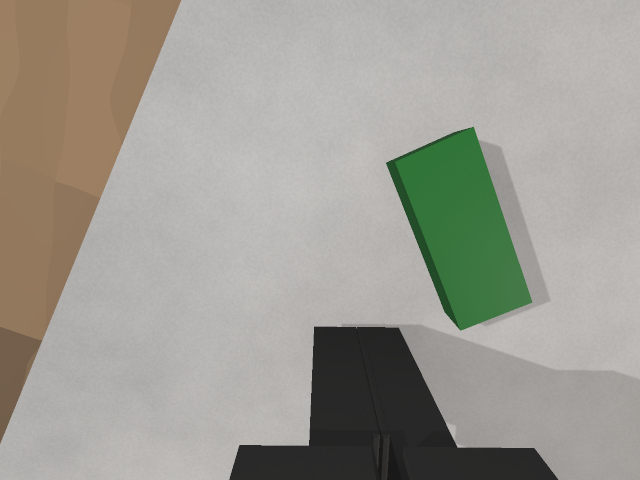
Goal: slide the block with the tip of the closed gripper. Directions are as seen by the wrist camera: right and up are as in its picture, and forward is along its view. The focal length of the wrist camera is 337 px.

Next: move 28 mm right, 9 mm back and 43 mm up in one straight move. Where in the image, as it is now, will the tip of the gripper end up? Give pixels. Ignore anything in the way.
(459, 214)

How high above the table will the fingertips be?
8 mm

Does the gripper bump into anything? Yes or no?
Yes

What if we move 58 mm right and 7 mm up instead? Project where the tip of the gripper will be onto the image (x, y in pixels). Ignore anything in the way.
(548, 336)
